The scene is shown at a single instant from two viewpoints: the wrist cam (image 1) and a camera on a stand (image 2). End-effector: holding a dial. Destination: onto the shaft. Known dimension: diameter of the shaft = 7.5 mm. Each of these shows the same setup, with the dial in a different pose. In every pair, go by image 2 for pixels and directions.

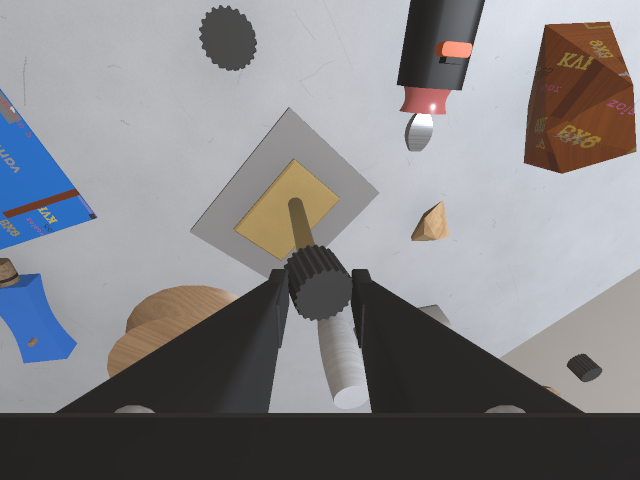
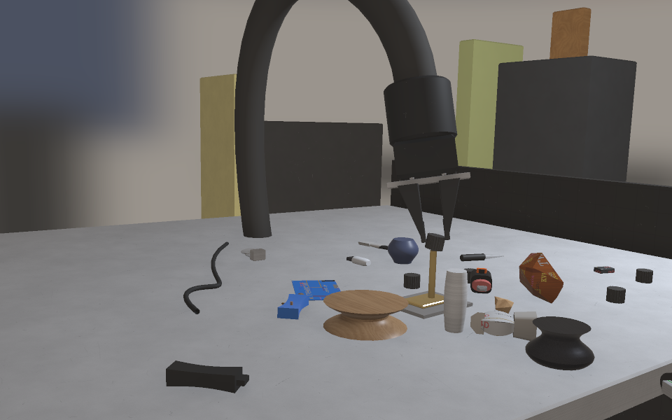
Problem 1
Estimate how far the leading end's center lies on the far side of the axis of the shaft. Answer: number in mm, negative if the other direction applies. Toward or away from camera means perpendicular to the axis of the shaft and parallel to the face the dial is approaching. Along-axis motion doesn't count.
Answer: -1

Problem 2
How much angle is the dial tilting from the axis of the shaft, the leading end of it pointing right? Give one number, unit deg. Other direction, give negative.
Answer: -10

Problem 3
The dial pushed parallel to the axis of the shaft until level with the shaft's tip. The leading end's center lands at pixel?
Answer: (433, 250)

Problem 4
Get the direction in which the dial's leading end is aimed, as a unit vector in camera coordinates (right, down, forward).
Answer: [-0.19, 0.97, 0.16]

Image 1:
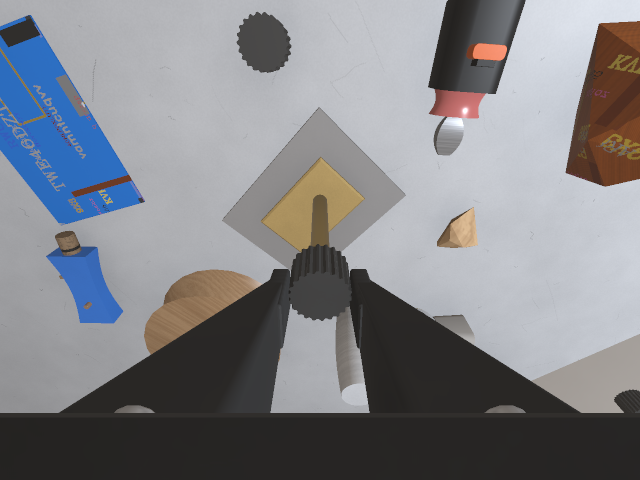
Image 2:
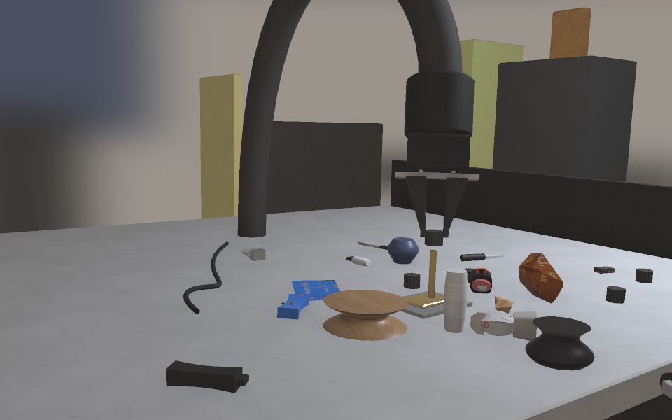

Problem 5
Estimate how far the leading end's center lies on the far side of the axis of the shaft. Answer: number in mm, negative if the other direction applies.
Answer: 0

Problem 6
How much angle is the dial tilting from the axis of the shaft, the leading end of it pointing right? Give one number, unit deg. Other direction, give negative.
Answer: 0

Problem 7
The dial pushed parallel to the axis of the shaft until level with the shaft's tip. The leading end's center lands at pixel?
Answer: (433, 250)

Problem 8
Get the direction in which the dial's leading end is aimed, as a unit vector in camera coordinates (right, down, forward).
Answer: [-0.02, 0.99, 0.15]
